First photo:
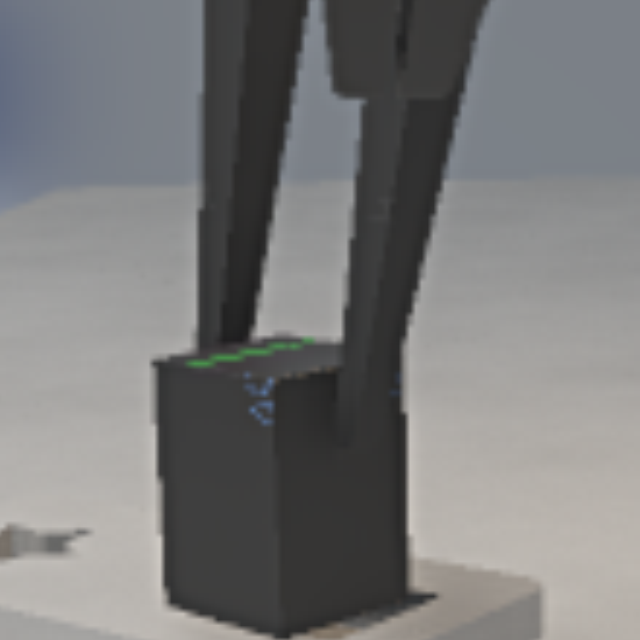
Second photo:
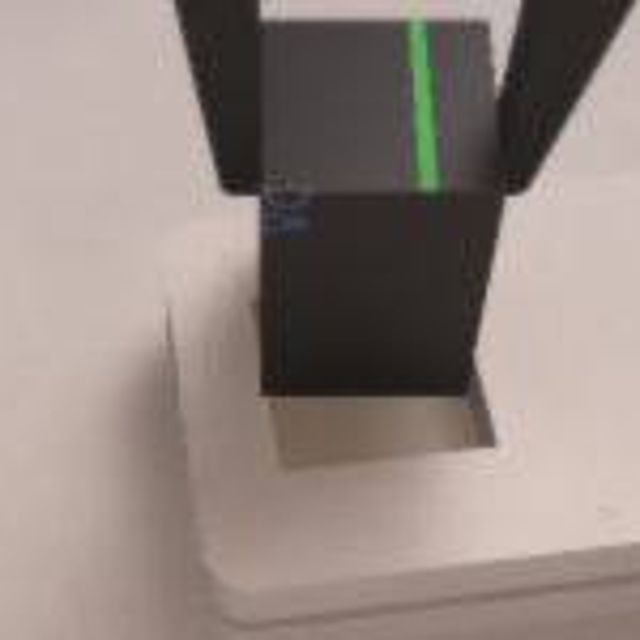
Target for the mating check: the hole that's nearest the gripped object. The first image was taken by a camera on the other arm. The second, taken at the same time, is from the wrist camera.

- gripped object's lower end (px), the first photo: x=287, y=603
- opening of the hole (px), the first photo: x=317, y=604
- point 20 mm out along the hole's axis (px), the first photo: x=311, y=431
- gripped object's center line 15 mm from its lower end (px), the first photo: x=282, y=472
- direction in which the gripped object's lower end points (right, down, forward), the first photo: [0.04, 0.97, 0.25]
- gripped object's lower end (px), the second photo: x=359, y=314
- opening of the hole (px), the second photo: x=370, y=370
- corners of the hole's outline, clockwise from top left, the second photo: x=250, y=298, x=453, y=275, x=498, y=446, x=281, y=472
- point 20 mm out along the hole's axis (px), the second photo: x=385, y=231
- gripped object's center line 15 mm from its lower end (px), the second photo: x=369, y=209
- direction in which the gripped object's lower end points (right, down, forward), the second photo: [0.00, 0.51, 0.86]
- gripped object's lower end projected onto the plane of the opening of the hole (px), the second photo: x=358, y=324
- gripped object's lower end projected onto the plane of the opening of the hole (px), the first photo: x=287, y=616

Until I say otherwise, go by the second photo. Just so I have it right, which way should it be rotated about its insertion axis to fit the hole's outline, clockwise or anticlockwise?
Anticlockwise

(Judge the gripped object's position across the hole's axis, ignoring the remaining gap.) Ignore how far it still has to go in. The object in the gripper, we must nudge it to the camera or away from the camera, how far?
To the camera, 5.4 mm.

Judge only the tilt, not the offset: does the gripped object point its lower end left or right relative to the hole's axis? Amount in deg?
0.0 degrees
